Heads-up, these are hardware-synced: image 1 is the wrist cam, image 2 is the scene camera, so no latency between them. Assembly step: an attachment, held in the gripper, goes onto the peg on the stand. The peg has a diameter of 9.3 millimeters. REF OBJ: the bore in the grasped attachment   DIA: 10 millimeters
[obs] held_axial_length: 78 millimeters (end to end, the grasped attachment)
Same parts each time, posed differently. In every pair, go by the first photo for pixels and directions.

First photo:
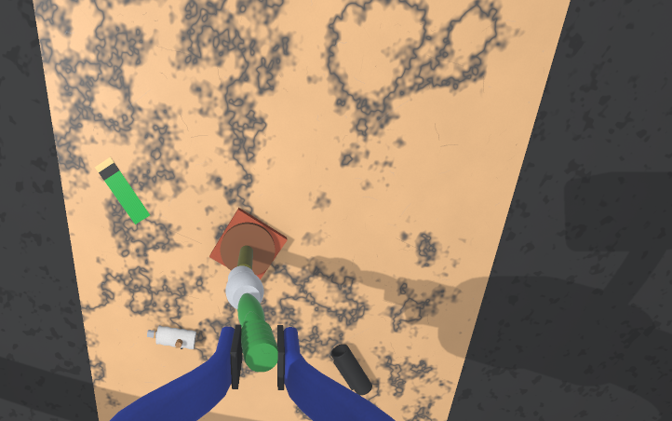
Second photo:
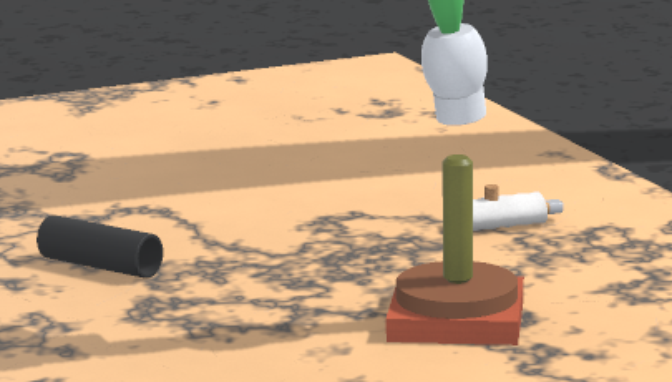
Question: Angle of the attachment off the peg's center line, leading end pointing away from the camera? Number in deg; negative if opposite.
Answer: 1.9

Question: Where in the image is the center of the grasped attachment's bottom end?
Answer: (241,278)

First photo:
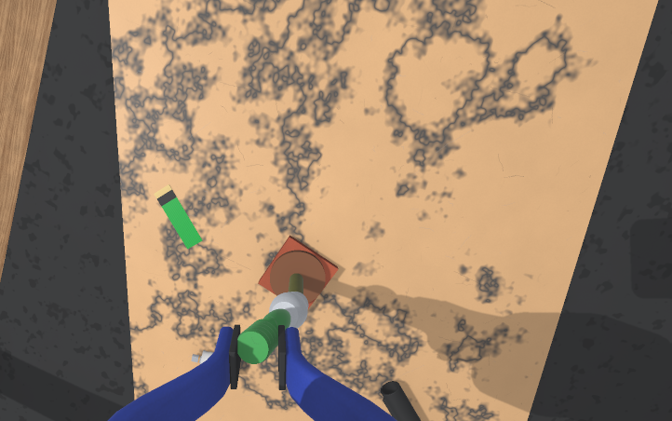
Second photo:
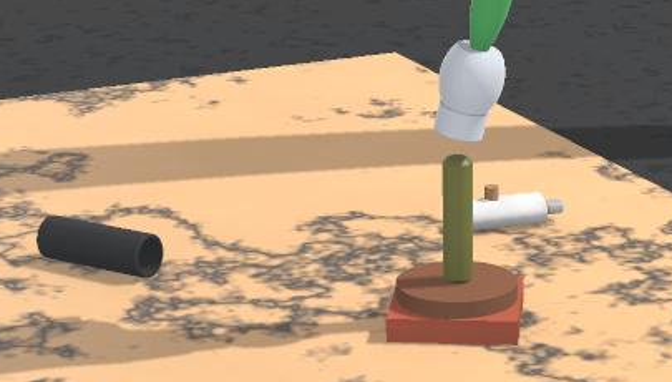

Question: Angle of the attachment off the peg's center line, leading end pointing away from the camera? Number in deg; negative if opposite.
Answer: 9.4

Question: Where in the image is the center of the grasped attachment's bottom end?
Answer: (295,304)

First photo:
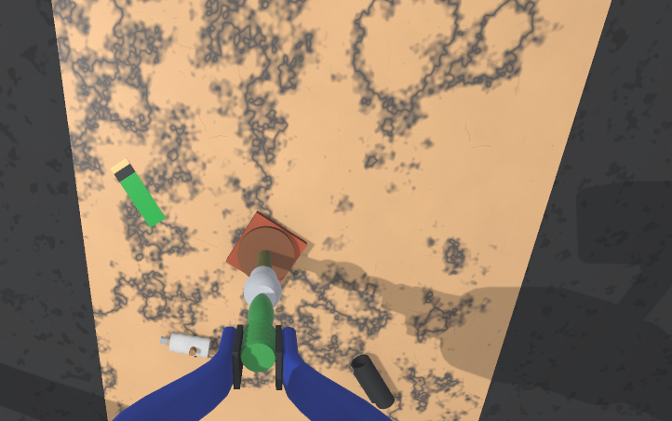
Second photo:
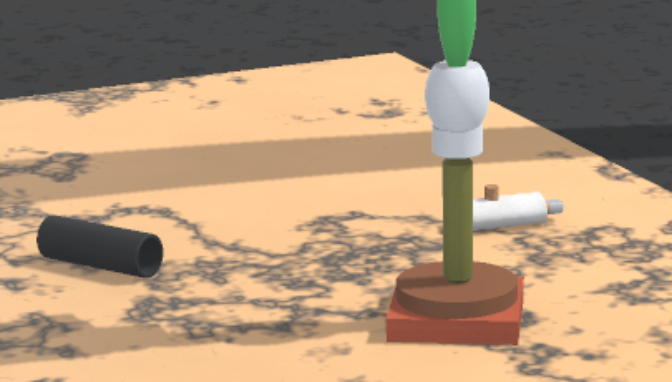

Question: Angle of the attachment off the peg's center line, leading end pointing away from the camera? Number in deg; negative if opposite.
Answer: 0.0

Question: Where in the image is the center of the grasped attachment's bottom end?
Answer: (263,278)

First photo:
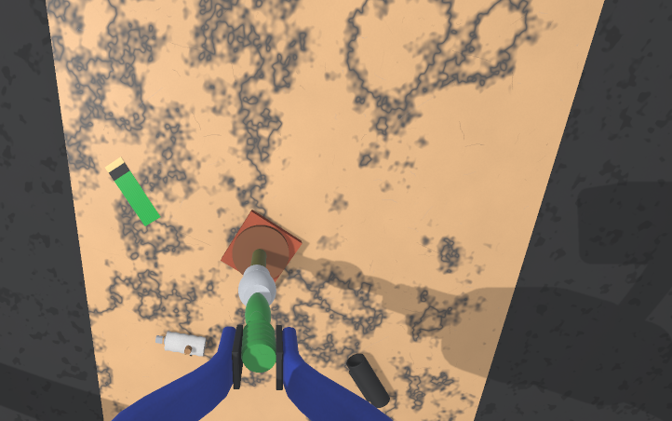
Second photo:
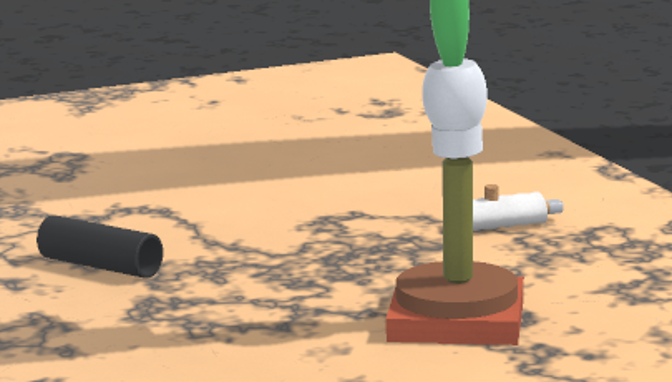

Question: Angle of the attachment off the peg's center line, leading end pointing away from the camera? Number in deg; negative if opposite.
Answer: -0.4

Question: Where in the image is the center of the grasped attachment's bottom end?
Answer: (256,277)

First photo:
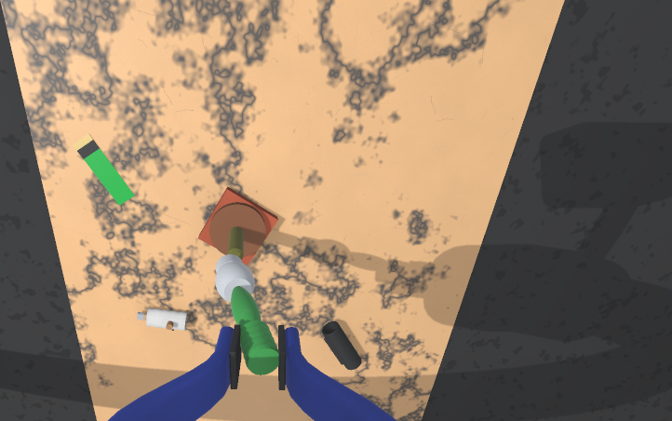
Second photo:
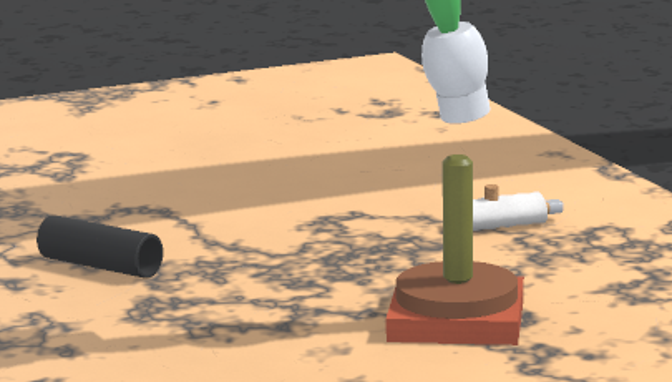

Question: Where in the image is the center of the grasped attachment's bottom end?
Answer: (229,266)
